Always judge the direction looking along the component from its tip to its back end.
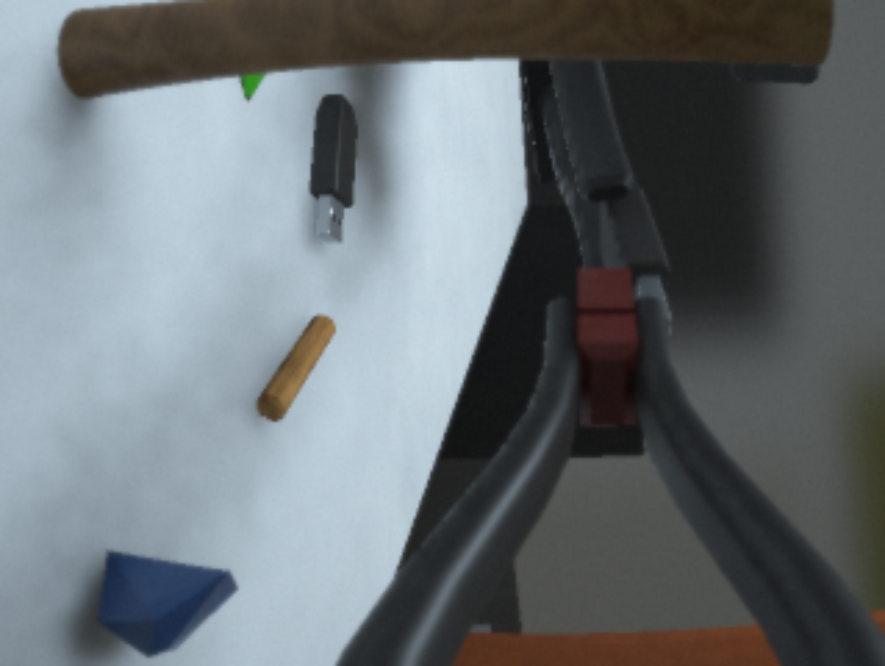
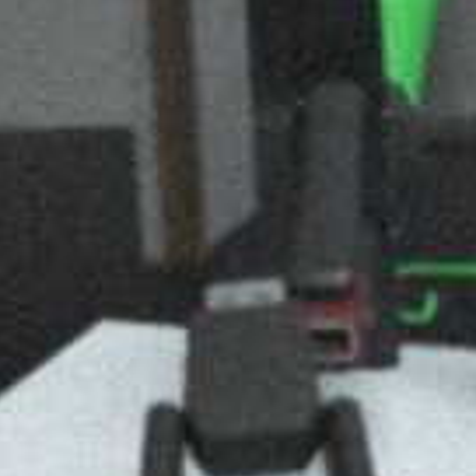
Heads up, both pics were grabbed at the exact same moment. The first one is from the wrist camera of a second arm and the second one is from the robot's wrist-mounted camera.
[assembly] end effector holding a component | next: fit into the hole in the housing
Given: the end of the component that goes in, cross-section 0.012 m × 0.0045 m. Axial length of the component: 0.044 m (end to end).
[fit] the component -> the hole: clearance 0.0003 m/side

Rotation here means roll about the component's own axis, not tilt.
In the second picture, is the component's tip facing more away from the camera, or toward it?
Away

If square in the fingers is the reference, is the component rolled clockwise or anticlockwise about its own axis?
Clockwise
